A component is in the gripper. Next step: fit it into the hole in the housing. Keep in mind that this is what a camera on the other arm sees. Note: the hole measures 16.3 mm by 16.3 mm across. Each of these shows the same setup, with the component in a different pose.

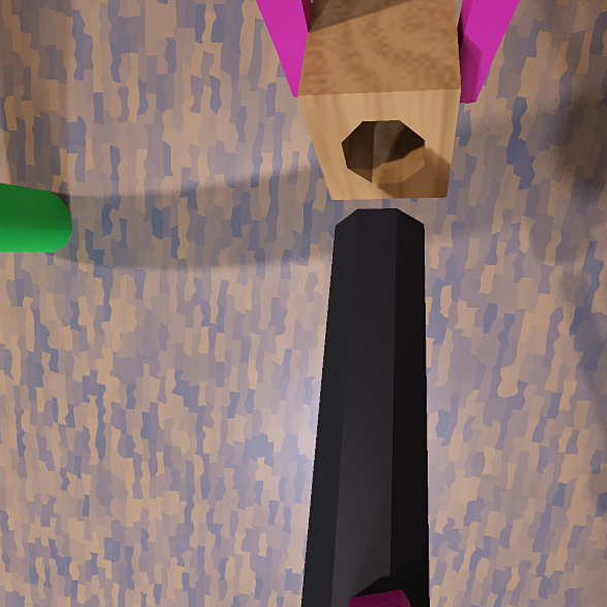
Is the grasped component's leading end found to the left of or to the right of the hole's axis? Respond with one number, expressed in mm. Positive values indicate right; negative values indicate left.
-0.1
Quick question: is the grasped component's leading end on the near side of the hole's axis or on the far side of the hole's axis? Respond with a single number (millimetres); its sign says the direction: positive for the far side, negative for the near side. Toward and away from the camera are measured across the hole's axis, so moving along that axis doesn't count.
0.2
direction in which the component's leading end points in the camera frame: [0.02, -0.93, 0.36]

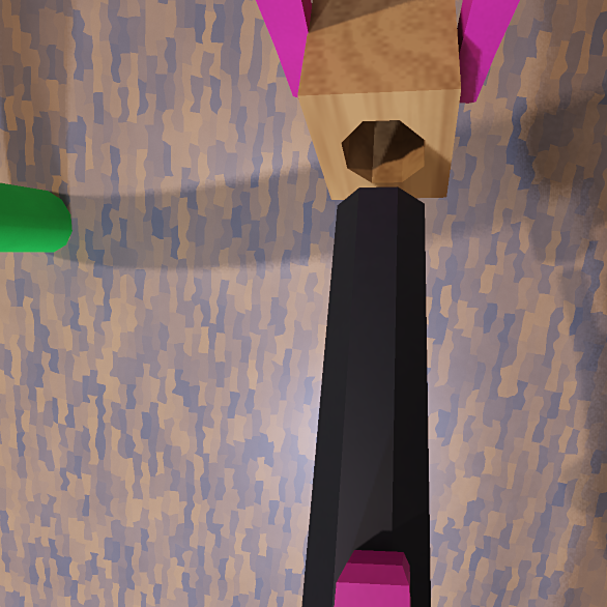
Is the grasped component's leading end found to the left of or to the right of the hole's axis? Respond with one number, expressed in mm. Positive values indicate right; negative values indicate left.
0.0
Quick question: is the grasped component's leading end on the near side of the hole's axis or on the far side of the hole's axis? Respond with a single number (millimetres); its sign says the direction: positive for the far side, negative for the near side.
0.0
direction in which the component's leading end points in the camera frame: [0.02, -0.93, 0.36]

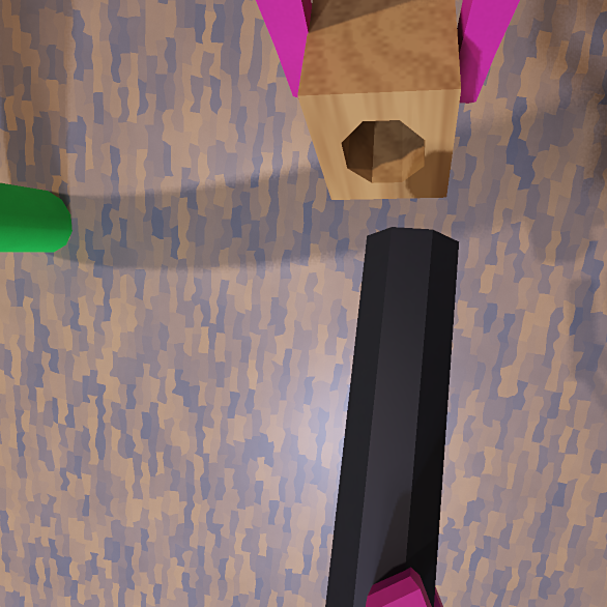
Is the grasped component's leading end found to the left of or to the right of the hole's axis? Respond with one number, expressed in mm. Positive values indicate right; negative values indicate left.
5.7
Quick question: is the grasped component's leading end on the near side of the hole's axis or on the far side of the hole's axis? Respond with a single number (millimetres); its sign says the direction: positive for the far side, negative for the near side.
-0.6
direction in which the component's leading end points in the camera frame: [0.10, -0.98, 0.16]

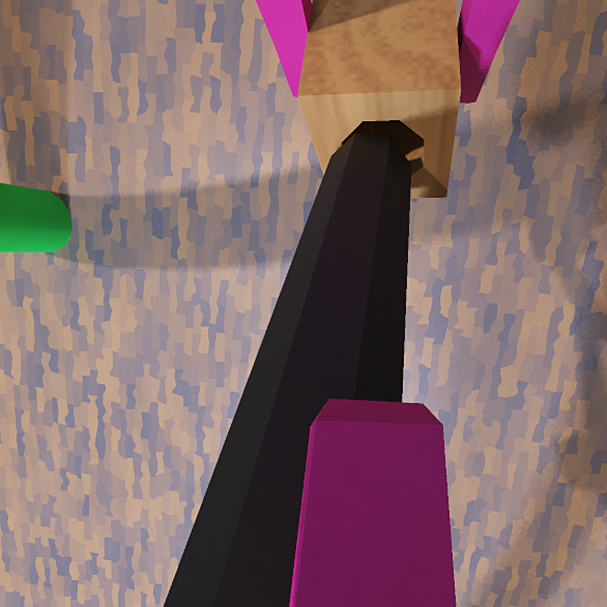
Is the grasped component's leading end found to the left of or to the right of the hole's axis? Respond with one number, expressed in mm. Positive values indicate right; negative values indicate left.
-2.5
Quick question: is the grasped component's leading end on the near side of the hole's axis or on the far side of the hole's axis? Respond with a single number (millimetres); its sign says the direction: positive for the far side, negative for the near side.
1.4
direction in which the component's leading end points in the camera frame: [0.06, -0.74, 0.67]

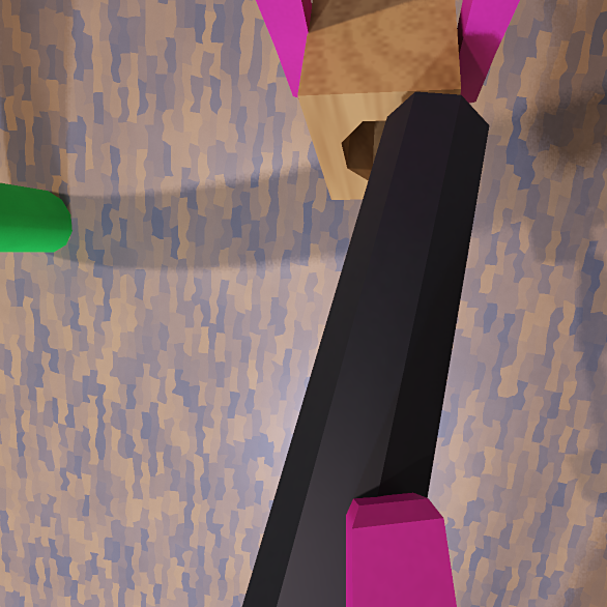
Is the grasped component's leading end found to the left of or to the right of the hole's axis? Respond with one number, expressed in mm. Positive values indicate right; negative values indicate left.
9.4
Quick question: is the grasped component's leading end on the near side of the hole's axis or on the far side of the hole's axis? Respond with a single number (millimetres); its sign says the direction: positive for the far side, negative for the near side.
-12.1
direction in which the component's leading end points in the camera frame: [0.22, -0.92, 0.33]

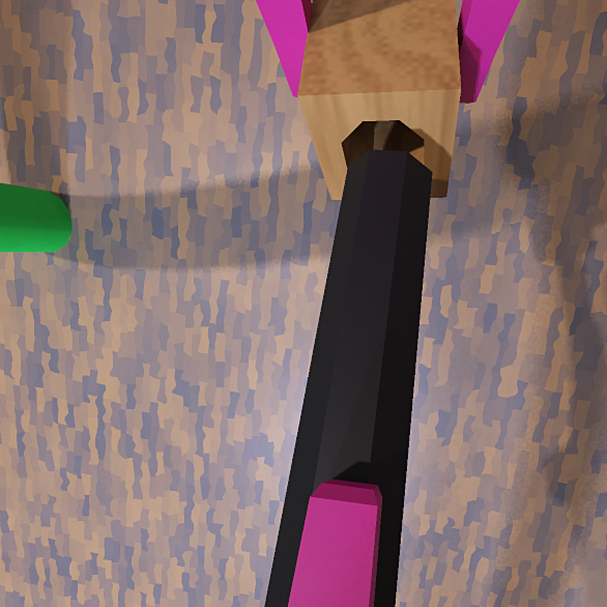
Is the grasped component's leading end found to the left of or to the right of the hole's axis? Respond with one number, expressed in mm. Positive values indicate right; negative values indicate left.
1.4
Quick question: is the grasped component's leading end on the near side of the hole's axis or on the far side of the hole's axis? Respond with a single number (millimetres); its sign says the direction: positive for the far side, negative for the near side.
-0.9
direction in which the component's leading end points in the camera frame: [0.11, -0.93, 0.35]

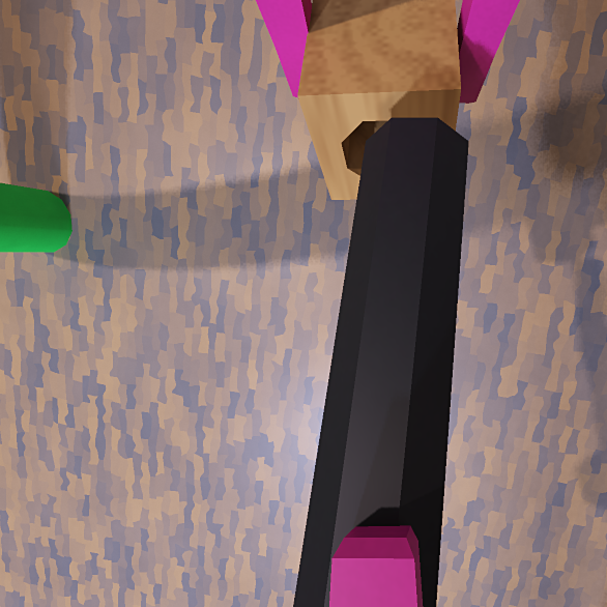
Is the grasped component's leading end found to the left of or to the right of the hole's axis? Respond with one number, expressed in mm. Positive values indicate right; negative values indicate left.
6.0
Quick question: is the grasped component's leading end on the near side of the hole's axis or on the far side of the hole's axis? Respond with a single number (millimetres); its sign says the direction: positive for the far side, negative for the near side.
-11.5
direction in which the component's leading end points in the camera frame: [0.12, -0.96, 0.25]

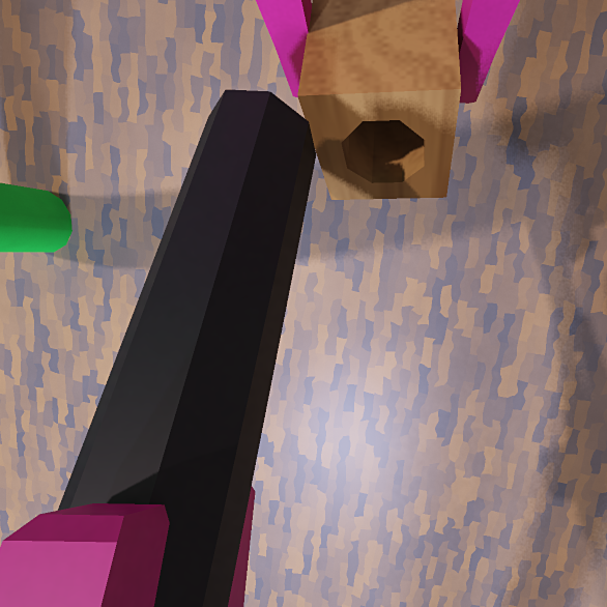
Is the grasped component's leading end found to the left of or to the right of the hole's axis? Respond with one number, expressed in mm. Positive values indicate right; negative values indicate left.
-21.4
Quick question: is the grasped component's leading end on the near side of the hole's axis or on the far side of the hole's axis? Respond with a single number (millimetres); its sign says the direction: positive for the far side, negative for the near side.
-7.4
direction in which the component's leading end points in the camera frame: [0.06, -0.91, 0.40]
